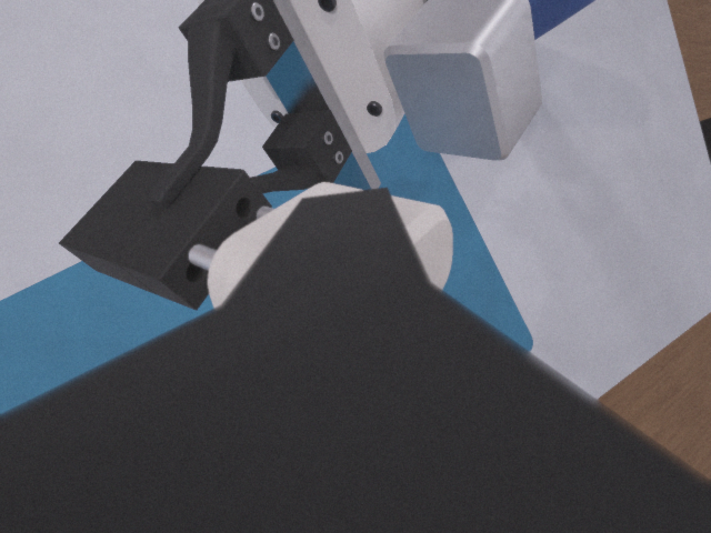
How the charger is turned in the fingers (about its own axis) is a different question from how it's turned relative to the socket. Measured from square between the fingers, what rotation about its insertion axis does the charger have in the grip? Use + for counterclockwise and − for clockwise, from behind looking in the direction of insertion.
-3°
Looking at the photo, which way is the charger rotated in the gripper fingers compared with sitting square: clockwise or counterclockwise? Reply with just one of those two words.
clockwise
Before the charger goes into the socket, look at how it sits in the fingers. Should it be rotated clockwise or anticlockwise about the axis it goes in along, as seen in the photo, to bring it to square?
It should be rotated anticlockwise.
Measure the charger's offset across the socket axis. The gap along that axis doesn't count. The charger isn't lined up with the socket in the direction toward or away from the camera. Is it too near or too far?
Too near
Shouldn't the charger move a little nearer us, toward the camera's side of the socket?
No
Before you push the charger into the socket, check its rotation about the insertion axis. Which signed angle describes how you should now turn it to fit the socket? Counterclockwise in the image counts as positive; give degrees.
+23°
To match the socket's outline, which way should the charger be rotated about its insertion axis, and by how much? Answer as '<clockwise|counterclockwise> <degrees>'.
counterclockwise 23
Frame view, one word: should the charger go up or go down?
down
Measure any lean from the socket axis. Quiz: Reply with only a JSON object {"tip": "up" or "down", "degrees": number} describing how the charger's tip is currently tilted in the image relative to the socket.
{"tip": "up", "degrees": 5}
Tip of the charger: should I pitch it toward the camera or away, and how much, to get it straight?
Away, 3°
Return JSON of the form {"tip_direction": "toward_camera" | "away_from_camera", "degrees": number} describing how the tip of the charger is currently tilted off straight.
{"tip_direction": "toward_camera", "degrees": 3}
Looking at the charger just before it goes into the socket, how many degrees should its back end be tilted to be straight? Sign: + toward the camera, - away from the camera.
+3°
